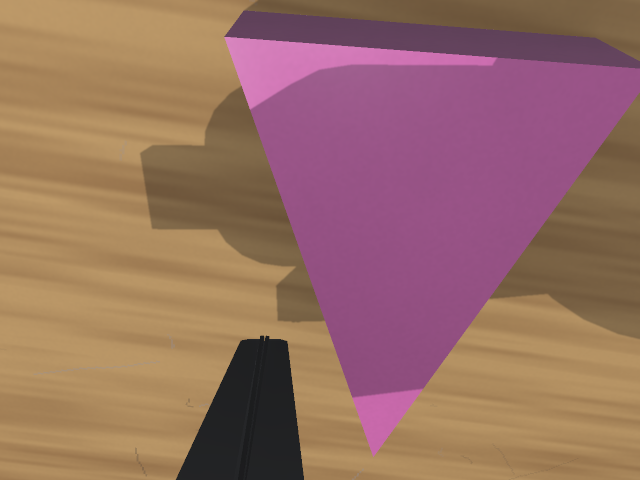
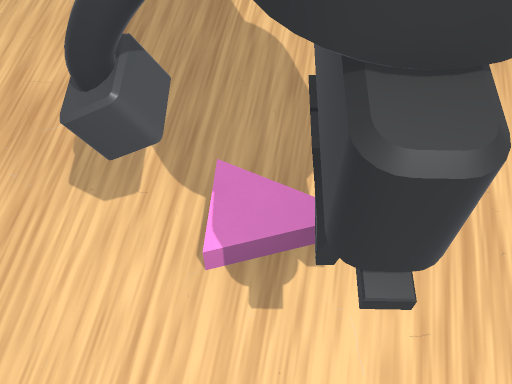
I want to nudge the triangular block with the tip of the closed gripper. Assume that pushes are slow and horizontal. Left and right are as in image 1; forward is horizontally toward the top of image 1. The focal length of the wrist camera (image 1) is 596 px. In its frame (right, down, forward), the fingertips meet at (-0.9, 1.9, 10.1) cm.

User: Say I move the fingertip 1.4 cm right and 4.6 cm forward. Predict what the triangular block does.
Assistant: It slides, and turns clockwise by about 20° (seen from above).
